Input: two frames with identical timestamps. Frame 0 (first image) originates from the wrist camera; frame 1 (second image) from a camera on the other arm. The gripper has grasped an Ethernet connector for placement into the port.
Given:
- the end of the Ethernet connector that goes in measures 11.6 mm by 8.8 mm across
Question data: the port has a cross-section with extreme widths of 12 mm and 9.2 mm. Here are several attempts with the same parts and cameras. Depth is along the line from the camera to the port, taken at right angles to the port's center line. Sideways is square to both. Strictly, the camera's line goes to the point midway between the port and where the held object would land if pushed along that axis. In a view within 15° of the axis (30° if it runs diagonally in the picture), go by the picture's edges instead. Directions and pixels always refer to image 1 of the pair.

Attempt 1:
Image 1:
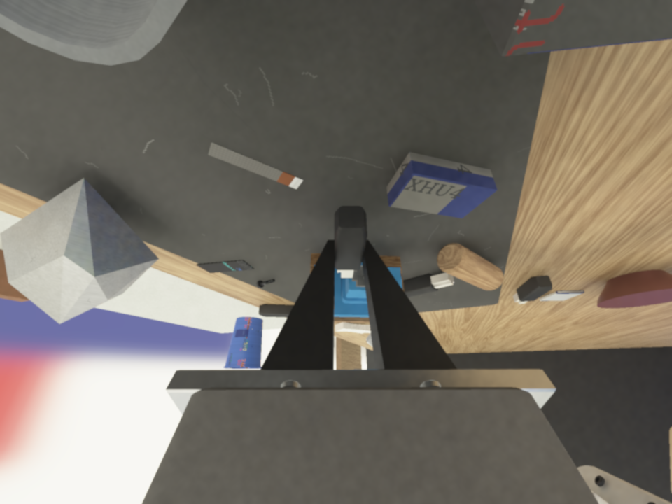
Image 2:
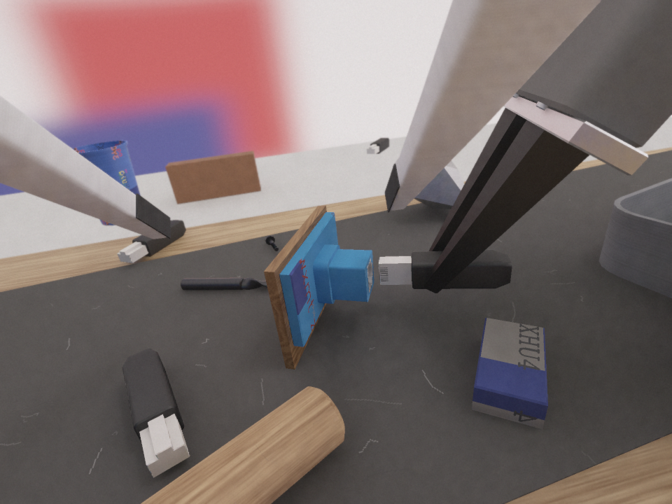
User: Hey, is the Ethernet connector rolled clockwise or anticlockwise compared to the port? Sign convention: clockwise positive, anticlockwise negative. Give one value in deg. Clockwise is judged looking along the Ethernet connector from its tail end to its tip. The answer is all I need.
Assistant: 0
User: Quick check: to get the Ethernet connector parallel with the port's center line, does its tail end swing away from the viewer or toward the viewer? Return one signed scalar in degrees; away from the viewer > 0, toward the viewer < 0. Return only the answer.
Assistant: 3
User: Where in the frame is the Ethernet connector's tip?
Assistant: [346, 268]

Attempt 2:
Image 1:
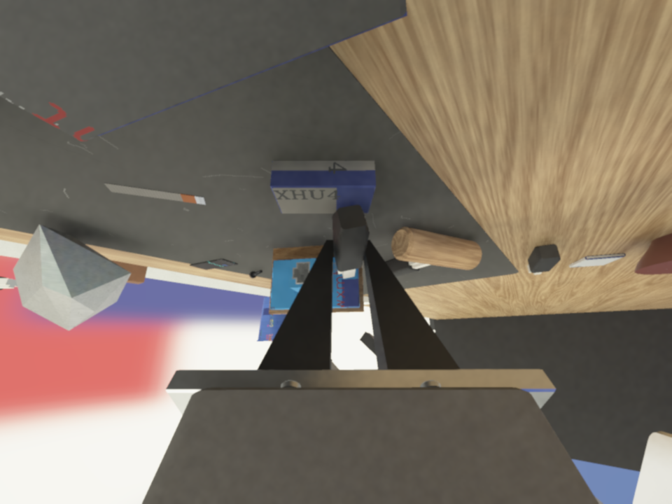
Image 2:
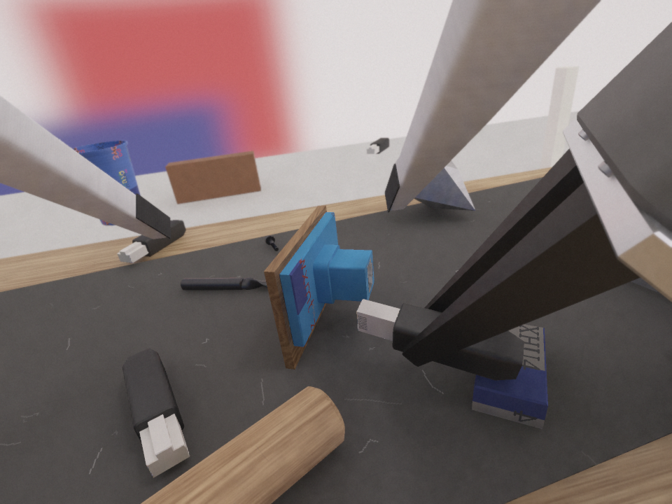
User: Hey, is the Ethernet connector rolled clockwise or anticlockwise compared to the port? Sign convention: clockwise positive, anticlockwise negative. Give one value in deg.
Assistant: -12
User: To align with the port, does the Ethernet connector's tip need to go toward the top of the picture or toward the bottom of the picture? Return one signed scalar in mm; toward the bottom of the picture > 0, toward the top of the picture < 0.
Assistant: 1.3
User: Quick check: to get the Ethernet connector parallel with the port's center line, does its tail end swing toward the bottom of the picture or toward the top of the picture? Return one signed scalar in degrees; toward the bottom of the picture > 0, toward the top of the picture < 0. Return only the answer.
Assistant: 6
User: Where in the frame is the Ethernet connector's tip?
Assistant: [346, 268]
